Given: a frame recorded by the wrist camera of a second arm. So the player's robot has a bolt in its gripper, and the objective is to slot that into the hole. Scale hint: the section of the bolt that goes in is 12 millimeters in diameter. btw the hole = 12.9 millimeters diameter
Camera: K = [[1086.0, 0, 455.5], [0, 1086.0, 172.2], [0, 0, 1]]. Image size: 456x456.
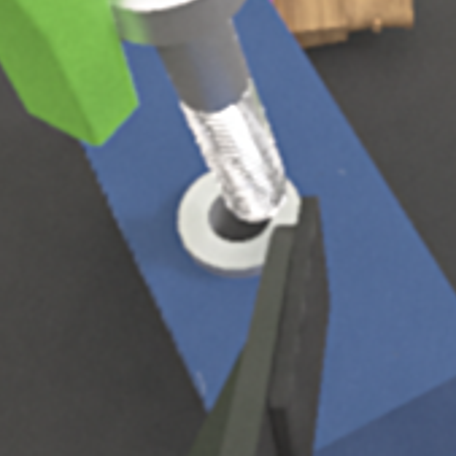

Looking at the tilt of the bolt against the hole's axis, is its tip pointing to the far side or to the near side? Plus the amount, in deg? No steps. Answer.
far side, 4°
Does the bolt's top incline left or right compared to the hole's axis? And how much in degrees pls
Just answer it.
left, 4°
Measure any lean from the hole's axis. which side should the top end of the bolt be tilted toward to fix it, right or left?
right
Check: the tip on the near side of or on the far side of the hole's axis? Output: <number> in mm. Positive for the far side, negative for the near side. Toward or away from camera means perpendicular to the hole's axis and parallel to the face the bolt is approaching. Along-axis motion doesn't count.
-3
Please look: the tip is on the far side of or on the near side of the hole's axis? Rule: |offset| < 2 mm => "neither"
near side
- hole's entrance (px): (240, 214)
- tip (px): (257, 193)
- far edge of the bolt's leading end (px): (251, 167)
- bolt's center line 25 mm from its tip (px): (232, 130)
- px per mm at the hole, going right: 5.1
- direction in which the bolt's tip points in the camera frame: [0.01, 0.44, 0.90]
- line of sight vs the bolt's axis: 27°
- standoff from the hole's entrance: 11 mm
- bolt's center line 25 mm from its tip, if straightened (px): (241, 118)
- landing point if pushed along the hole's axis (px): (263, 221)
